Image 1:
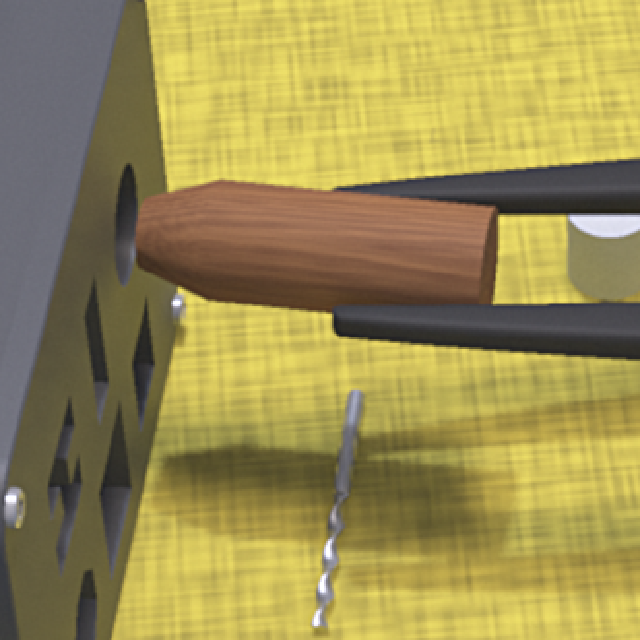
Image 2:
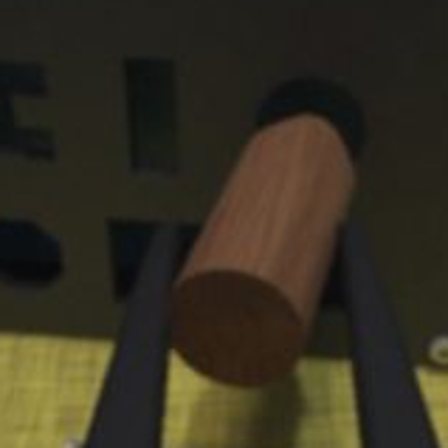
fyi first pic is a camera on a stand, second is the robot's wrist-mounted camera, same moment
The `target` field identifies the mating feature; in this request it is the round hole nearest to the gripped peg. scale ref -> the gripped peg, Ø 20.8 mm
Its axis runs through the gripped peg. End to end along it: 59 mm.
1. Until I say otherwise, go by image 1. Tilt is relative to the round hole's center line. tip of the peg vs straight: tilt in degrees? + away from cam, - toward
+3.1°
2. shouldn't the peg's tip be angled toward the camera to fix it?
yes
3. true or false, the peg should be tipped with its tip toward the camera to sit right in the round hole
true
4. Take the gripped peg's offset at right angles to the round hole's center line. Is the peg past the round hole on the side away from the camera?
Yes
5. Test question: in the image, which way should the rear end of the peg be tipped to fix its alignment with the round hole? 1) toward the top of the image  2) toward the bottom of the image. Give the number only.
1
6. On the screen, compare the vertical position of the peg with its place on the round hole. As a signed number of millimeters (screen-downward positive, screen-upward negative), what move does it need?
-1 mm
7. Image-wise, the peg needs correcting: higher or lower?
Higher
